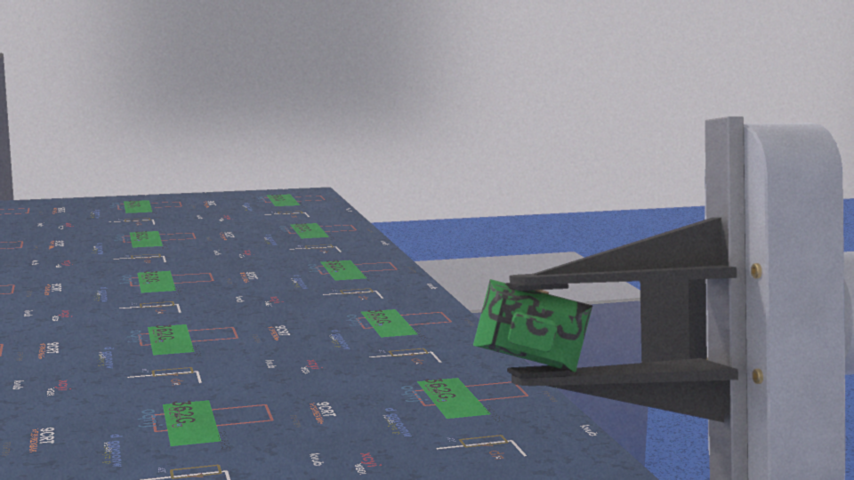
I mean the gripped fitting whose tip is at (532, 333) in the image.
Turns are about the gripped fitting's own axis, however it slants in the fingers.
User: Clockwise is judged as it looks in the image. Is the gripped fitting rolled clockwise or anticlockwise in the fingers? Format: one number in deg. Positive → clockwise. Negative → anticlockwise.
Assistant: 15.3
